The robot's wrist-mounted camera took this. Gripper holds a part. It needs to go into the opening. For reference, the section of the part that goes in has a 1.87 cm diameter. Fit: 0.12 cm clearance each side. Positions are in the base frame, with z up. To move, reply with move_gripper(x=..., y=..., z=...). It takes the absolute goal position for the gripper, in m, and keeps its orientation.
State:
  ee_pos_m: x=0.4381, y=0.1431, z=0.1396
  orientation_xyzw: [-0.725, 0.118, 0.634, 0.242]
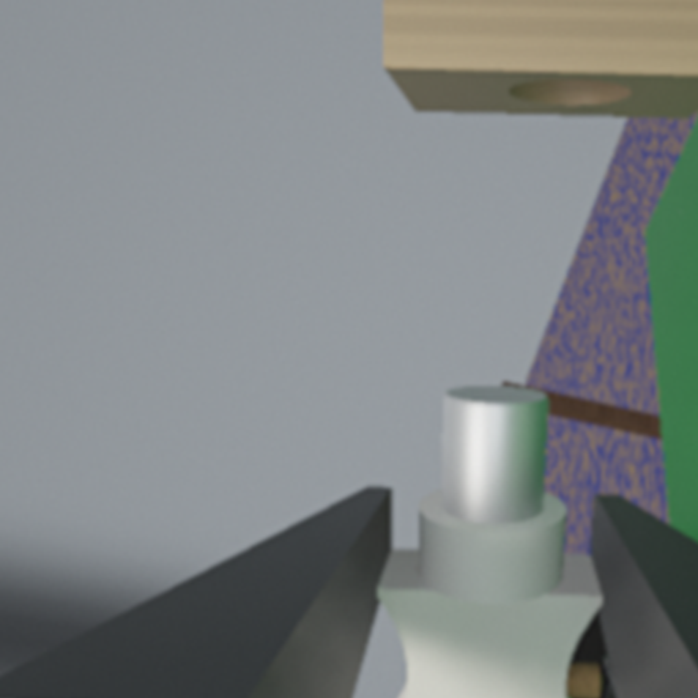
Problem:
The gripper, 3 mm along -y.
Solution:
move_gripper(x=0.4381, y=0.1401, z=0.1396)
